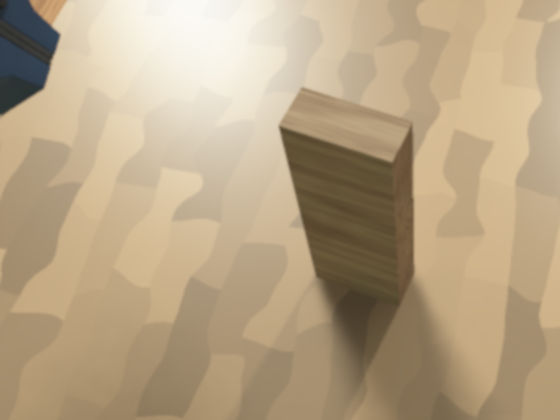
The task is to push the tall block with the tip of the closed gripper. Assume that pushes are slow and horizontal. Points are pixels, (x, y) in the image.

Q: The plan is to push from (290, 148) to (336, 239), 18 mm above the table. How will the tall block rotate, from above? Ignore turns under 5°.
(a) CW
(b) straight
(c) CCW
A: c
